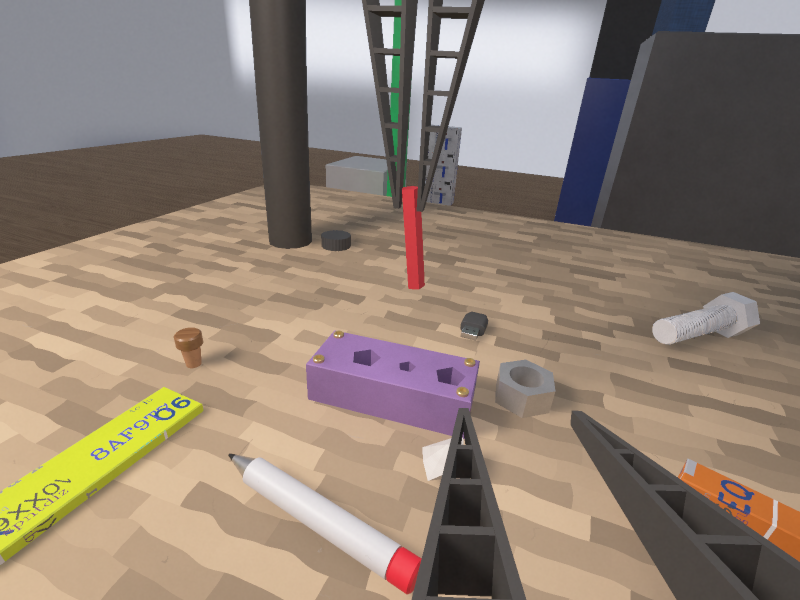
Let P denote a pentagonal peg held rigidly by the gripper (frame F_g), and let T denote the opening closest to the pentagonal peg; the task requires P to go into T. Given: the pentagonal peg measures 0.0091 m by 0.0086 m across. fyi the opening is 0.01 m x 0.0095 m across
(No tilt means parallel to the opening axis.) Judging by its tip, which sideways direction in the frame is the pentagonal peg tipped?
Right
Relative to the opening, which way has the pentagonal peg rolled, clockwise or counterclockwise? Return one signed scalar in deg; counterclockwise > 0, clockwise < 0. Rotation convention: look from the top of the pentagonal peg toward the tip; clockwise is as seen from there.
0
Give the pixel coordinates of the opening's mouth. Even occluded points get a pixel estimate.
(407, 366)
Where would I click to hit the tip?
(415, 286)
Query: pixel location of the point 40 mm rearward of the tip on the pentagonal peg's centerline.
(411, 209)
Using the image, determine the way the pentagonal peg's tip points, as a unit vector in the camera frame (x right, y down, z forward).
[0.07, 0.90, 0.43]
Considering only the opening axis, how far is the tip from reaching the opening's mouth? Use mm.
52.0 mm
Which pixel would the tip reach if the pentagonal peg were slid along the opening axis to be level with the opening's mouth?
(409, 367)
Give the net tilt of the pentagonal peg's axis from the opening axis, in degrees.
7 degrees
